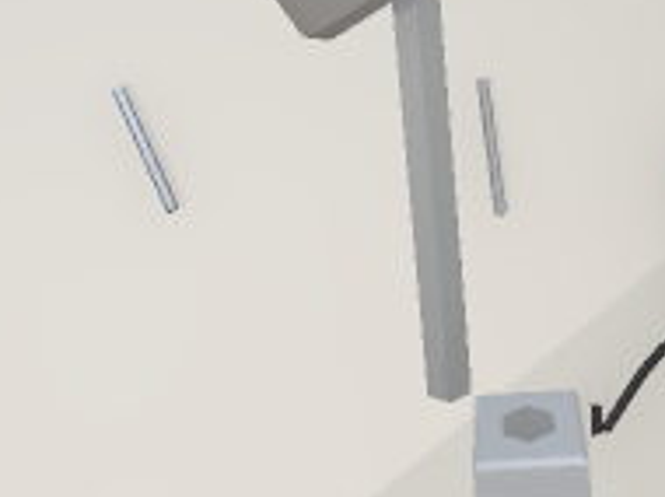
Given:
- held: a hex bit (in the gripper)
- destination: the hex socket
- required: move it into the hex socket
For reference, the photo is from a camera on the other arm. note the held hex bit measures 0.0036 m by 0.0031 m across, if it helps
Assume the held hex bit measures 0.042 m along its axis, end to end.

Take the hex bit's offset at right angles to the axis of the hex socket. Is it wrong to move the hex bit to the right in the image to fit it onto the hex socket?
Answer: No
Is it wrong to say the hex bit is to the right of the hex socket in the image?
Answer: Yes
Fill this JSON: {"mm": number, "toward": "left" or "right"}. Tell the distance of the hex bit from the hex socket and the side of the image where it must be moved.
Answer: {"mm": 5.4, "toward": "right"}
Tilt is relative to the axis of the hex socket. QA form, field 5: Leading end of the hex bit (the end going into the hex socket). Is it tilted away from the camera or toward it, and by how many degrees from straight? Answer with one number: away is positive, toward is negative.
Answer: 7°
